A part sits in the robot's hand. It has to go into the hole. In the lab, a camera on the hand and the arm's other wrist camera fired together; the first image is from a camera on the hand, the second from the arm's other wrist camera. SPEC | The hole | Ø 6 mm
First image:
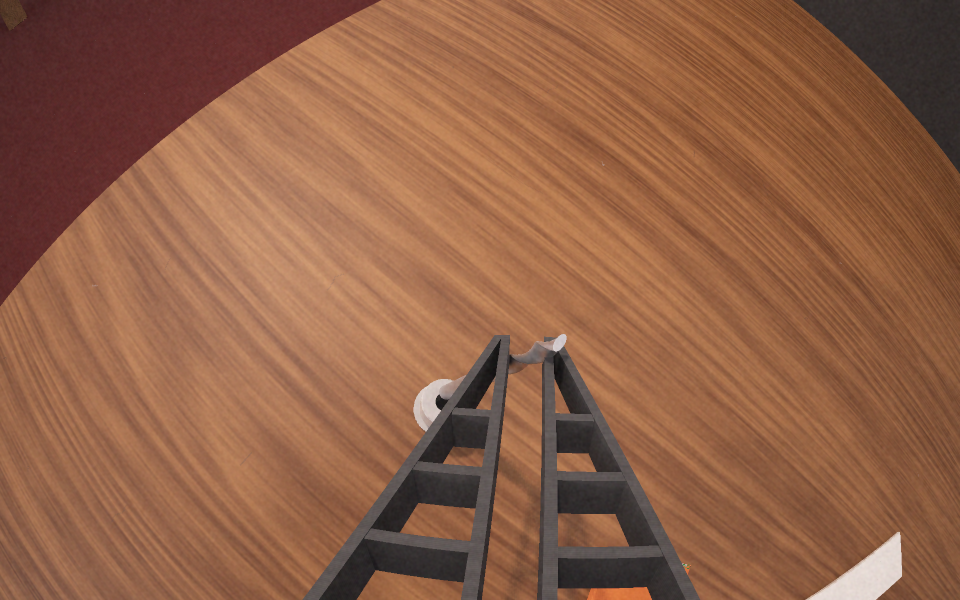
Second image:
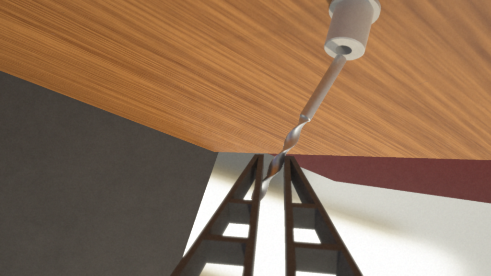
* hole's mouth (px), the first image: (445, 401)
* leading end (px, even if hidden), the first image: (445, 392)
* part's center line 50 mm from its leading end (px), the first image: (525, 358)
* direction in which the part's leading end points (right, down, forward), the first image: [-0.41, 0.32, 0.85]
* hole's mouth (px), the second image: (343, 50)
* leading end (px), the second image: (341, 57)
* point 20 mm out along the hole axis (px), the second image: (330, 98)
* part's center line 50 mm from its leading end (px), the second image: (274, 168)
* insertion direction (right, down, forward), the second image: [0.30, -0.93, 0.21]
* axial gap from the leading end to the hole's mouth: 1.7 mm
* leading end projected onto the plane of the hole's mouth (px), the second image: (342, 53)
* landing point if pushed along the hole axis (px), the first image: (445, 393)
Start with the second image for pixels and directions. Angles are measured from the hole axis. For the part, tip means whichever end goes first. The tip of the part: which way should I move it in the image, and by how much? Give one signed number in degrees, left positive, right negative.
15°
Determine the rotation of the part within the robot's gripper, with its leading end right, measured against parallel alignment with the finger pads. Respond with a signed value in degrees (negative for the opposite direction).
+29
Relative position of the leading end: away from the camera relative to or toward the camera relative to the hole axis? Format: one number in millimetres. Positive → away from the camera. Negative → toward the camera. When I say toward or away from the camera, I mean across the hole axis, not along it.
+2.7
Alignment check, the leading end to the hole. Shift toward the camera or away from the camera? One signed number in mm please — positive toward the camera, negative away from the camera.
+2.7
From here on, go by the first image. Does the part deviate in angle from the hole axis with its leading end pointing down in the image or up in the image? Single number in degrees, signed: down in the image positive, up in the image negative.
-1
